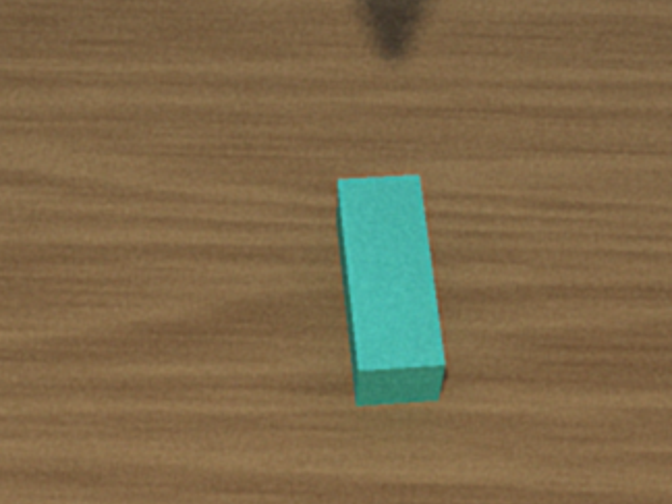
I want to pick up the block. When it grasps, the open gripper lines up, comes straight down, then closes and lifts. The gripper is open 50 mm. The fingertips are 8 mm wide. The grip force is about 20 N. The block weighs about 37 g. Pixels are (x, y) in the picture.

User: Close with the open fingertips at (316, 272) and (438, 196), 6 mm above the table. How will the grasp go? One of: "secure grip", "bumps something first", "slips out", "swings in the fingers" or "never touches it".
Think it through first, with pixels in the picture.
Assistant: Way in: clear.
The fingers overlap it by 17 mm from their tips.
Width at the pads: 33 mm
Once gripped, the pads press on it about 10° from head-on.
Weight: about 37 g
Center of mass: (387, 289), 25 mm horizontally from the middle of where it's gripped
The pads can hold that.
Answer: secure grip
